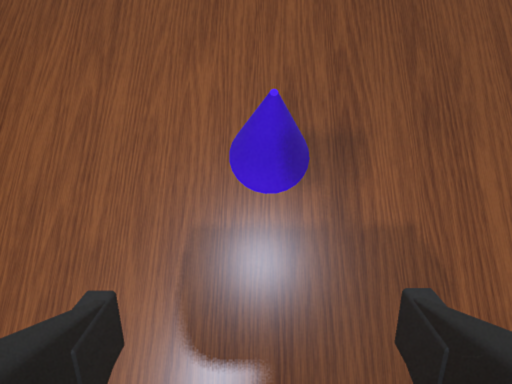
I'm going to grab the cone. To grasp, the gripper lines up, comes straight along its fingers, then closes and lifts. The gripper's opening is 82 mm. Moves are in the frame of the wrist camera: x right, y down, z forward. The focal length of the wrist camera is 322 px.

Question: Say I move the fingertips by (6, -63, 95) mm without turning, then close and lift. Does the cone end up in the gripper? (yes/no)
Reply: yes

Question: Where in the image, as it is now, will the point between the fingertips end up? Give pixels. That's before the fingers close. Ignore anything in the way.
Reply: (267, 148)

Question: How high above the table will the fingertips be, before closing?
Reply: 35 mm
